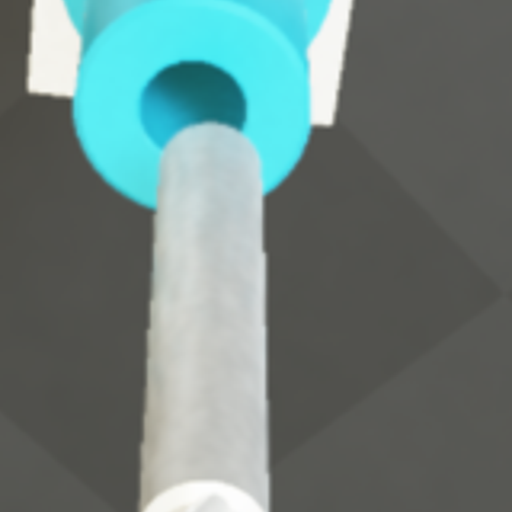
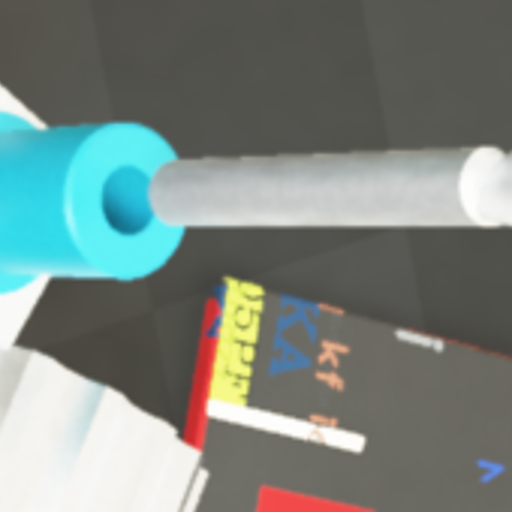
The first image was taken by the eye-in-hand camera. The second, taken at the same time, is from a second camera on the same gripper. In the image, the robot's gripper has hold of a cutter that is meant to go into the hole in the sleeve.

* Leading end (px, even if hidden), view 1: (210, 165)
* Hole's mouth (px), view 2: (130, 200)
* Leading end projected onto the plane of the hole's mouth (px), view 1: (210, 113)
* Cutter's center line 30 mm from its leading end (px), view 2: (471, 187)
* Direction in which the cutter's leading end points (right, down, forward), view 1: [-0.01, -0.61, 0.79]
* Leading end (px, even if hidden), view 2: (170, 193)

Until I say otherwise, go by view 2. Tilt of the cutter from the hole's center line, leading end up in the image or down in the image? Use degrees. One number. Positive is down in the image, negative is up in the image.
0
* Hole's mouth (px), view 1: (192, 112)

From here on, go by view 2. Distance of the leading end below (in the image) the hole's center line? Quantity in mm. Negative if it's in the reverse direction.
-0.5

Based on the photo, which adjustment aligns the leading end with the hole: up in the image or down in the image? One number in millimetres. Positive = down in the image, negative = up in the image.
+0.5
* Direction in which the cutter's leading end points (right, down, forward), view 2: [-0.46, 0.03, 0.89]
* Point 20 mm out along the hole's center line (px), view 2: (306, 197)
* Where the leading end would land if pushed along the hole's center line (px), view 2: (122, 194)
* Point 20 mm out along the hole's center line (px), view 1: (186, 307)
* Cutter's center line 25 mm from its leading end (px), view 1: (205, 443)
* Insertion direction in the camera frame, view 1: [-0.01, -0.61, 0.79]
